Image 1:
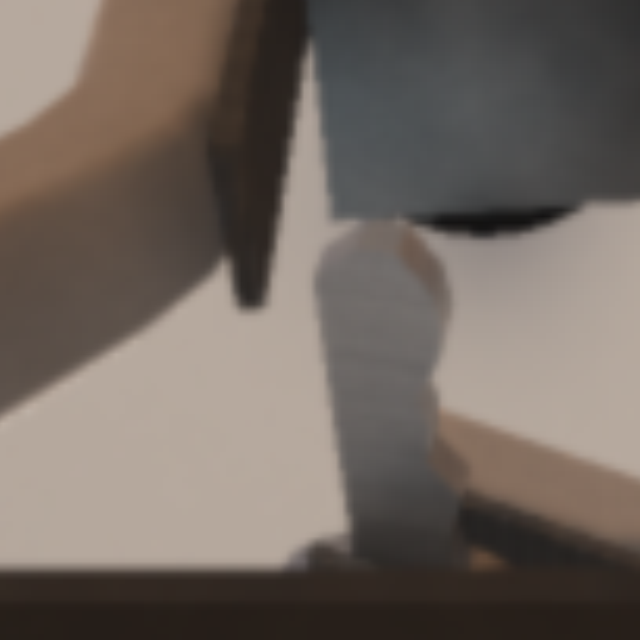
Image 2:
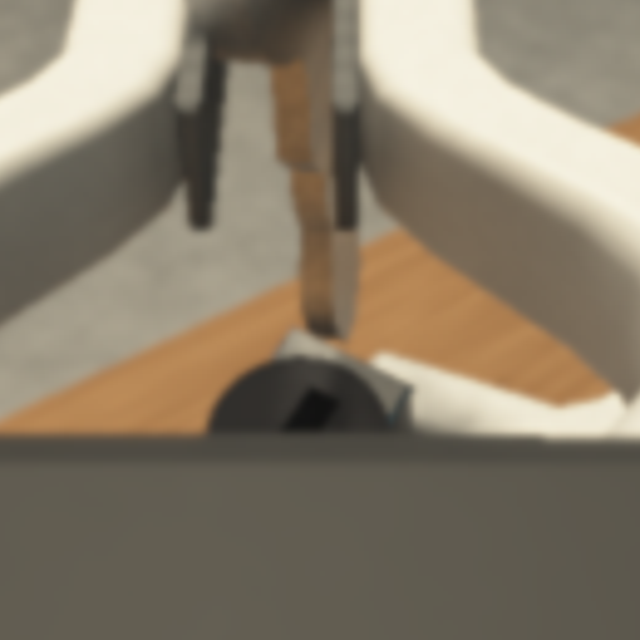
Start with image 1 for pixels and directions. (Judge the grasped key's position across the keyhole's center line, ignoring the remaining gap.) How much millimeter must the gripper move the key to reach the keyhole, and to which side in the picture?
6.2 mm to the right
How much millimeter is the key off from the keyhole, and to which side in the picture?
6.2 mm to the left
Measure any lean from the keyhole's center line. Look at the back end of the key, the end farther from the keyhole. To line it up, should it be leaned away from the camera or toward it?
Toward it
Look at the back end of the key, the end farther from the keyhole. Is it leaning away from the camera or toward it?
Away
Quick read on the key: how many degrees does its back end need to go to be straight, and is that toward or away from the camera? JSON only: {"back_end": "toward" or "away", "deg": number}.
{"back_end": "toward", "deg": 5}
